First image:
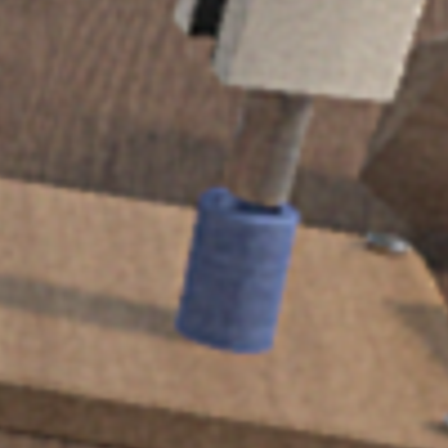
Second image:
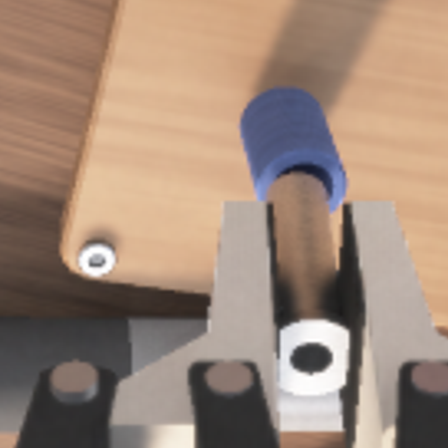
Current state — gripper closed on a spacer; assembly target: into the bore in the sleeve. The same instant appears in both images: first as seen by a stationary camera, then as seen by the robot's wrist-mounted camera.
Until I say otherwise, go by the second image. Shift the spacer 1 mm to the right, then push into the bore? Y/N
No. Swing the spacer's tail end 6° to the right, pivoting on its tip. Then make that move, and guide it straight in.
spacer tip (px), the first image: [255, 190]
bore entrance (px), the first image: [249, 204]
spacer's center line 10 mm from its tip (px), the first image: [273, 117]
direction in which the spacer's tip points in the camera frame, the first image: [-0.19, 0.93, 0.31]
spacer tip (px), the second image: [296, 199]
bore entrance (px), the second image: [302, 189]
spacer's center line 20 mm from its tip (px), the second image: [305, 291]
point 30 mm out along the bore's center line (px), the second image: [345, 329]
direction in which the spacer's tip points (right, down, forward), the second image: [0.00, -0.57, 0.82]
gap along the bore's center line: 2 mm
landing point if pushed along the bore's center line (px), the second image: [293, 189]
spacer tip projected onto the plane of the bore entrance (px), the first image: [251, 207]
